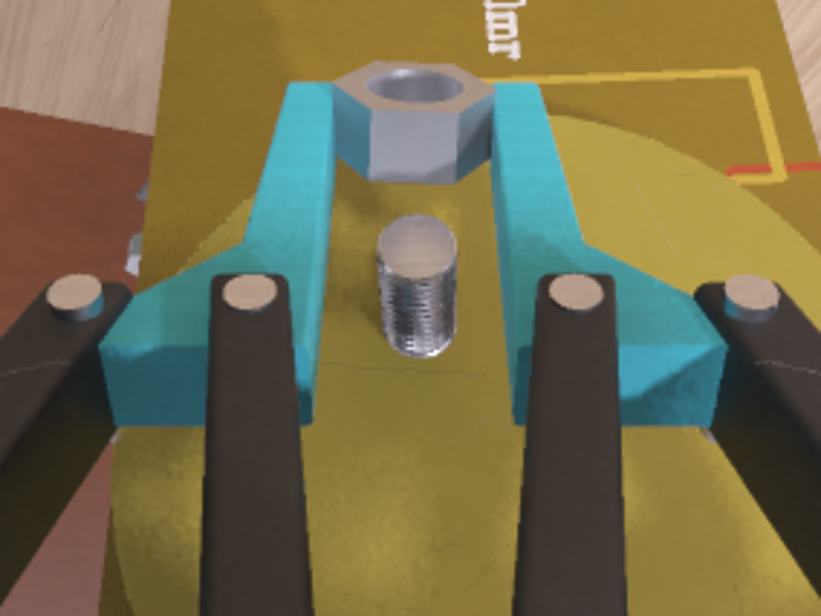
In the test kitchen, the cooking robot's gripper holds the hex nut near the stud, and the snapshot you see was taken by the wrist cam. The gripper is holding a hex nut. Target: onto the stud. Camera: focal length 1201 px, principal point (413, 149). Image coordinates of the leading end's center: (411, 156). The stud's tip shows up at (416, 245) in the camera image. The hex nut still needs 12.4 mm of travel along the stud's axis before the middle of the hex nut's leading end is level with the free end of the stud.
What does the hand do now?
Swing the hex nut's back end 4° left and 31° to the near side, pivoting on its leading end. Shift the hex nut 4.4 mm to the near side. Then slide it straight on.
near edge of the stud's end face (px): (418, 280)
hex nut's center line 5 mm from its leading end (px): (413, 115)
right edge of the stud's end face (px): (456, 244)
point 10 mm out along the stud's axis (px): (415, 199)
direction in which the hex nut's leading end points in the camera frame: [-0.04, 0.92, 0.38]
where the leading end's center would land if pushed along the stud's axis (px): (413, 215)
